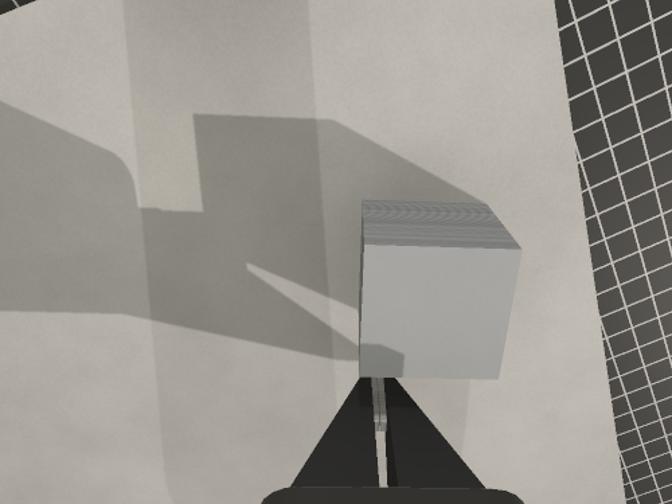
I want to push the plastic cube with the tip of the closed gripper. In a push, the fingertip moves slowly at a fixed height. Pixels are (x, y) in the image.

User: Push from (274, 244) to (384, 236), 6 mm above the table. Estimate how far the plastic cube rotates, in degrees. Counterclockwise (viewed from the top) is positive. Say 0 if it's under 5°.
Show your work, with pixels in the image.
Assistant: In the image, it goes mostly right.
The center of mass is at (426, 284). Projected to the push's height, it's at (421, 267).
The push's line passes above the center of mass.
Pushing right, above the center of mass, turns it clockwise.
Answer: -7
